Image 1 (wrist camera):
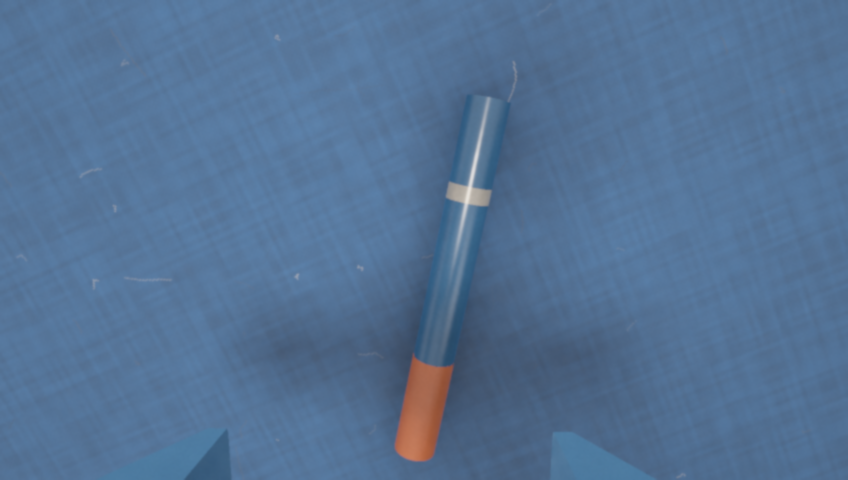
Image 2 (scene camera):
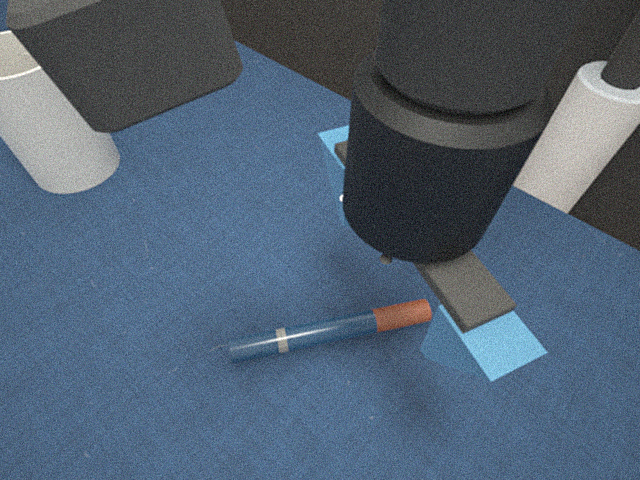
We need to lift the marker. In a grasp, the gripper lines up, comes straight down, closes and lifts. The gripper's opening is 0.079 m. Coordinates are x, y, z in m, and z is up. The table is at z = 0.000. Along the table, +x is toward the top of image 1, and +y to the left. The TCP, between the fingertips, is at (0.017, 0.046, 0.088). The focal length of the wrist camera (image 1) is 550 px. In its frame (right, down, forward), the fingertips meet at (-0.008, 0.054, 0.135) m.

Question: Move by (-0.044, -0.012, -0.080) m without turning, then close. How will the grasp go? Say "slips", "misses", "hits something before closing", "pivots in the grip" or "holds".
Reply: holds

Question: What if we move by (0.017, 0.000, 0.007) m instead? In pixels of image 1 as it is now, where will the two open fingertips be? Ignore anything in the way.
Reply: (214, 405) and (560, 409)

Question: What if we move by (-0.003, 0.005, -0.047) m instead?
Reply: (267, 381) and (506, 383)
